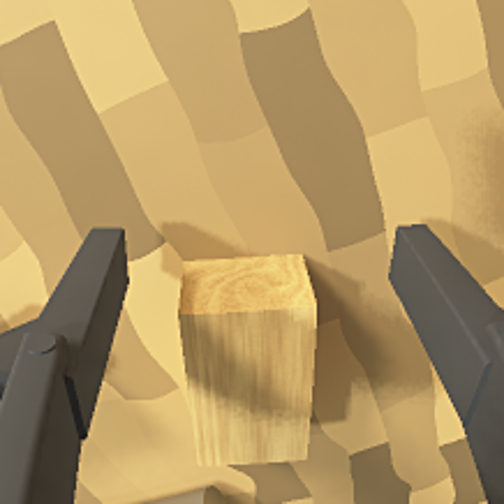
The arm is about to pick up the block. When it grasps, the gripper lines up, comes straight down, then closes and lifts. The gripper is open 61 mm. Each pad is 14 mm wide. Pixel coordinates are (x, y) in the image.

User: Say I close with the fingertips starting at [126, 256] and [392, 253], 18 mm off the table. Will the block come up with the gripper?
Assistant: No
